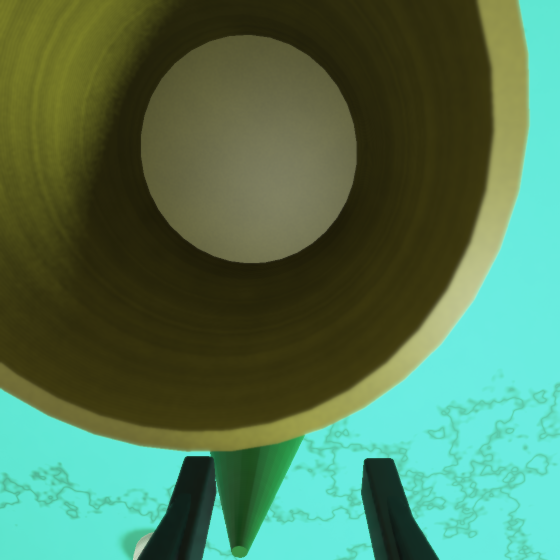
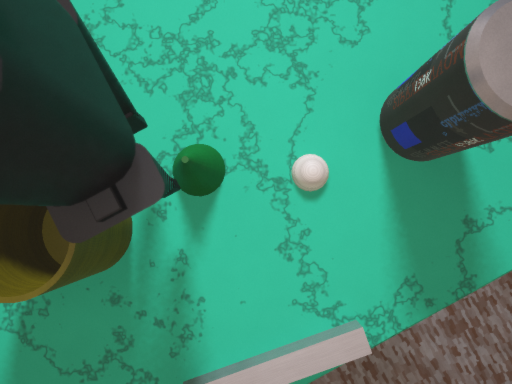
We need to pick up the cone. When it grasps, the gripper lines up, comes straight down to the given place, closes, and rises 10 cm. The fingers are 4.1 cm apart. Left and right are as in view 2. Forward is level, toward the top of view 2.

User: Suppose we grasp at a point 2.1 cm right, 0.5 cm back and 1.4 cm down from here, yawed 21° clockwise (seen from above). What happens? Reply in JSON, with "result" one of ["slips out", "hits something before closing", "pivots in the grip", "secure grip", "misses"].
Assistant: {"result": "secure grip"}
